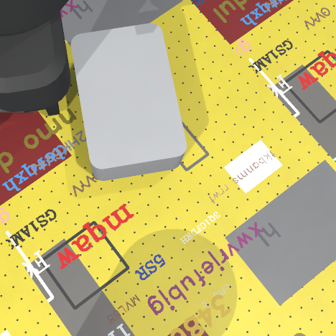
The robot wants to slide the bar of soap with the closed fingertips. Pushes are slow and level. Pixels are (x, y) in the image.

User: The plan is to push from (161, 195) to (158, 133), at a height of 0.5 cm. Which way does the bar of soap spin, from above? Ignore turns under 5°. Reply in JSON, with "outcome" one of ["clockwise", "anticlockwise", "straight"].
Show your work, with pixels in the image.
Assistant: In the image, it goes mostly up.
The center of mass is at (127, 102). Projected to the push's height, it's at (126, 108).
The push's line passes right of the center of mass.
Pushing up, right of the center of mass, turns it counterclockwise.
Answer: {"outcome": "anticlockwise"}
